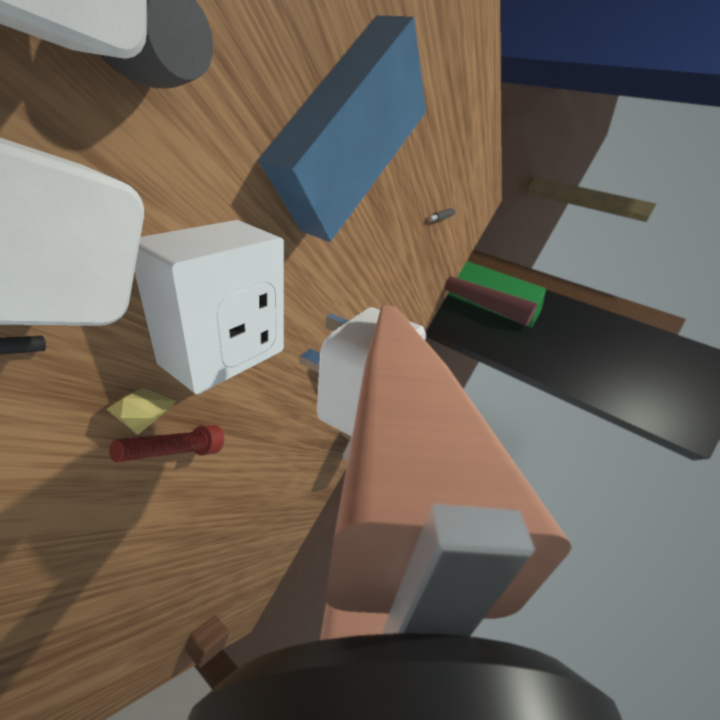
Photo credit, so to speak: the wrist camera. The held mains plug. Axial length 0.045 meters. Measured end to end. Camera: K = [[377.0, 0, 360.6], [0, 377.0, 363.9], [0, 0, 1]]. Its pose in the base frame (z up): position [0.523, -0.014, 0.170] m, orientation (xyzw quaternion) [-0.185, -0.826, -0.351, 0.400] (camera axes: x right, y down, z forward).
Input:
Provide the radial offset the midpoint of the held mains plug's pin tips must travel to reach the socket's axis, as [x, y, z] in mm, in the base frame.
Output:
[5.0, 3.5, 0.0]
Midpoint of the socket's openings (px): (249, 325)
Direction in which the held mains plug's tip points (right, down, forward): [-0.85, -0.38, 0.37]
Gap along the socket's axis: 41.0 mm
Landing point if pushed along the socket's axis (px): (255, 315)
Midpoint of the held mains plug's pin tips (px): (314, 348)
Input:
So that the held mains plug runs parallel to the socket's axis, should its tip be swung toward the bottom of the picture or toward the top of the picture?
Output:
Up
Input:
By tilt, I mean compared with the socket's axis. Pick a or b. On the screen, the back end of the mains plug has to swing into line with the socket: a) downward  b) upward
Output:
a
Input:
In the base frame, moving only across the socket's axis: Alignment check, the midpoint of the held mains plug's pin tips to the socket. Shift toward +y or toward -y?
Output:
+y
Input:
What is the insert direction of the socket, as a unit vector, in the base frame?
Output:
[0.00, 0.00, -1.00]
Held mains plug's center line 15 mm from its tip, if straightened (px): (338, 362)
